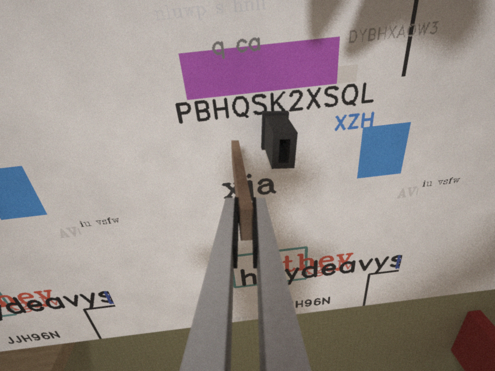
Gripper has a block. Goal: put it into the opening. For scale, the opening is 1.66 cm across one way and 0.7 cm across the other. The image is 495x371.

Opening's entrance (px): (284, 151)
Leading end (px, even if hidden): (235, 151)
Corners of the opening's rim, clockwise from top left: (279, 139), (290, 139), (288, 162), (278, 163)
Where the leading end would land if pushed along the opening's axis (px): (235, 150)
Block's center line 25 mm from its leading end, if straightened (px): (237, 168)
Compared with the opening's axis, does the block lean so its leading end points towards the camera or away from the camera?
Away
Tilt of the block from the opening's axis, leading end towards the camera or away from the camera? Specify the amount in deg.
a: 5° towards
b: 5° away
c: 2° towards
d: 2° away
b
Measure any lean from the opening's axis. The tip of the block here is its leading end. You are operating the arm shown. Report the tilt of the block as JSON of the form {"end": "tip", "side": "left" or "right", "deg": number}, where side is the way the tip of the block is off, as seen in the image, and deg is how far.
{"end": "tip", "side": "left", "deg": 2}
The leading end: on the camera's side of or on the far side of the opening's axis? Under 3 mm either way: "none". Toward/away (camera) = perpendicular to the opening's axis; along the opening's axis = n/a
Camera's side
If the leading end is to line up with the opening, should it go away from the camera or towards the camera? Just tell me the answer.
Away
